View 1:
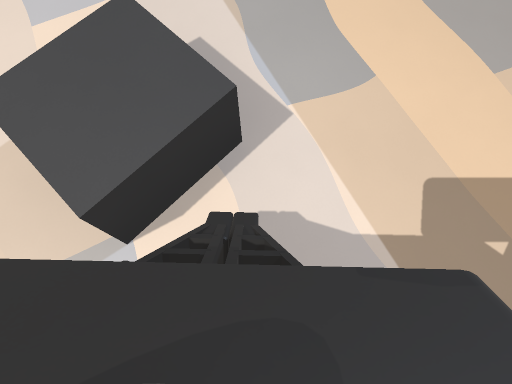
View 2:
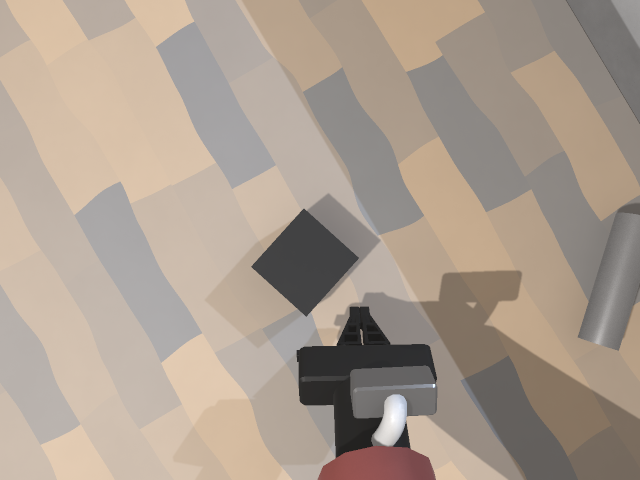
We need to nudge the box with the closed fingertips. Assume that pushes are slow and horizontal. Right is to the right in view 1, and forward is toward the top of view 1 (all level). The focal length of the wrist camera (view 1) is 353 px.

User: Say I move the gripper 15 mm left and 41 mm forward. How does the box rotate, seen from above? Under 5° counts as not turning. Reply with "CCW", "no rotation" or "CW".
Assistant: CCW
